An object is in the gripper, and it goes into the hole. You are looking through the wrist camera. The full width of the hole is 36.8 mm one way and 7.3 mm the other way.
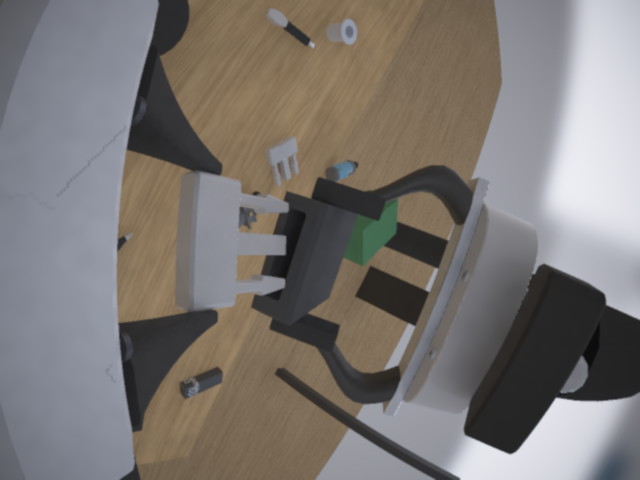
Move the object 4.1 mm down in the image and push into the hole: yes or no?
No. Tilt the object's rear end 5° down in the image and 13° closer to the camera, pivoting on its leading end. Turn it 18° clockwise, as seen from its rear end. Then make that move, and push it straight in.

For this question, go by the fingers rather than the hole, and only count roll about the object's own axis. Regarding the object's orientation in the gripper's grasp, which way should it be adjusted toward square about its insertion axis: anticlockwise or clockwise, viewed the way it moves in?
Anticlockwise

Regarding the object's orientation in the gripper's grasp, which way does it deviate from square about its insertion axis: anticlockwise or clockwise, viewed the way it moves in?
Clockwise
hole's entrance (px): (284, 255)
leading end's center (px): (280, 245)
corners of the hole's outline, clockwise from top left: (290, 207), (307, 213), (278, 301), (263, 294)
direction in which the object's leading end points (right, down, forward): [0.52, 0.04, 0.85]
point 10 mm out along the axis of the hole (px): (273, 257)
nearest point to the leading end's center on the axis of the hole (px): (280, 256)
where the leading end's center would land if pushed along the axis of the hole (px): (283, 244)
